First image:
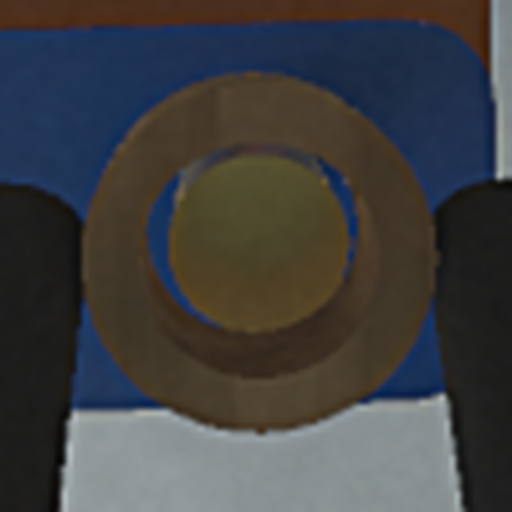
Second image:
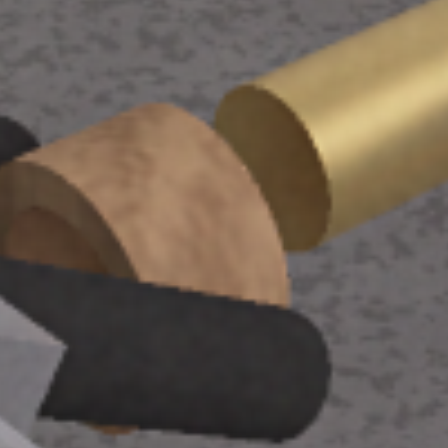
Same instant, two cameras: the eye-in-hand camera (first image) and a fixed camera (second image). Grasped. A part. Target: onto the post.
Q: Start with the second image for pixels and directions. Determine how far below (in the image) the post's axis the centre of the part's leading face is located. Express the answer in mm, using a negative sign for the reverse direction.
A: 2.8
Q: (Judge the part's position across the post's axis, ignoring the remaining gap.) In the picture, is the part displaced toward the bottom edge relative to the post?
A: Yes
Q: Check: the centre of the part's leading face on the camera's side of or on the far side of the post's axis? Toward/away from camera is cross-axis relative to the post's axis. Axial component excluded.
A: far side
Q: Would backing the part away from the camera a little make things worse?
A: Yes
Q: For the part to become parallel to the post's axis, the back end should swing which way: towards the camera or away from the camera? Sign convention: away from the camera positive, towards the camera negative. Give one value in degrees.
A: -1
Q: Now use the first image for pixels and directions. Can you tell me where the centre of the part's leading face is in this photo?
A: (252, 228)
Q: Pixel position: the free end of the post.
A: (259, 245)
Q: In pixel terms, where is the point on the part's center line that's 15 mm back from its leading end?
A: (259, 261)
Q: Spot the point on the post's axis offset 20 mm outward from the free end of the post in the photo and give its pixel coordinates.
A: (265, 290)
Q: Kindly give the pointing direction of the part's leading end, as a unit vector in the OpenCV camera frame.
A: [-0.04, -0.14, 0.99]
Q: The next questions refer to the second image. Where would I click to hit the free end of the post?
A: (270, 170)
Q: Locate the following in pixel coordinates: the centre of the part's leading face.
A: (197, 239)
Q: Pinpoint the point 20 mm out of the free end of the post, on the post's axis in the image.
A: (104, 249)
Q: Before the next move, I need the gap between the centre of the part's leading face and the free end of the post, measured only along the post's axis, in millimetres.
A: 9.5 mm
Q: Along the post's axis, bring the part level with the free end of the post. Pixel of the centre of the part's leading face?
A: (274, 202)
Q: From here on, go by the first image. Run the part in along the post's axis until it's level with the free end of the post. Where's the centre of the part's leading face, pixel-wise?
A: (250, 211)
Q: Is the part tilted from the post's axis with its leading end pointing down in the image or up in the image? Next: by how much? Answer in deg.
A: 0 degrees
